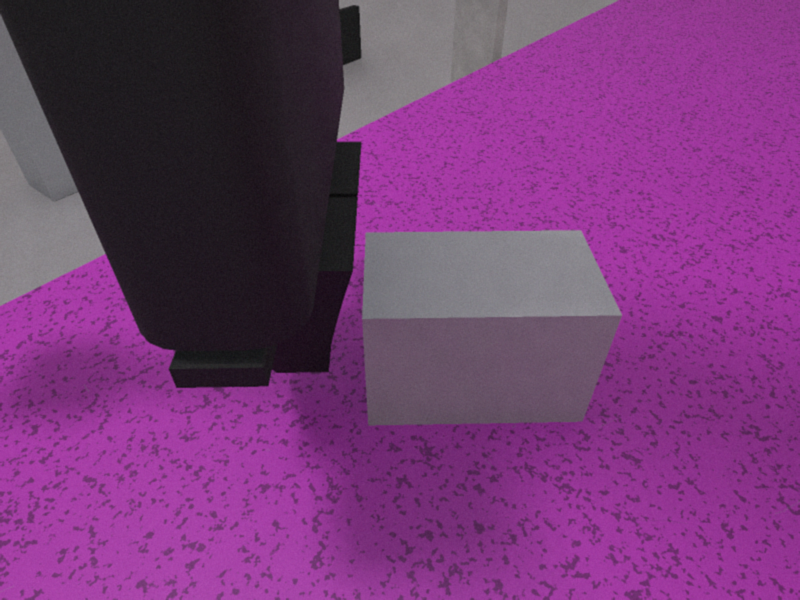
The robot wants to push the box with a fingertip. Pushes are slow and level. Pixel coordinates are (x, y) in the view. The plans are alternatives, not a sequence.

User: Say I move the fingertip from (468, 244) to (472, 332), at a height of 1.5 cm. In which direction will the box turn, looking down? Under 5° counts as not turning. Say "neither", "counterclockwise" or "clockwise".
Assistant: neither

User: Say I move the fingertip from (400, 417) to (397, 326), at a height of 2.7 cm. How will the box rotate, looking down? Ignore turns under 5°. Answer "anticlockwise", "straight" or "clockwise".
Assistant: clockwise

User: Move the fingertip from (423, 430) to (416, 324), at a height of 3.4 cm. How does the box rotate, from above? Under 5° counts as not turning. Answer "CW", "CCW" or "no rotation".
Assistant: CW

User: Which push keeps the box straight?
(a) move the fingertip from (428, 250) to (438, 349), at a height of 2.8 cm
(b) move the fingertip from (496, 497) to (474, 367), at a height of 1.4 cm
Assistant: (b)

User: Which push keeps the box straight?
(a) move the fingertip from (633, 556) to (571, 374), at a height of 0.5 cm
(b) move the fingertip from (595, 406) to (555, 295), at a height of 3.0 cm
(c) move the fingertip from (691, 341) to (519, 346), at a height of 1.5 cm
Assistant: (c)
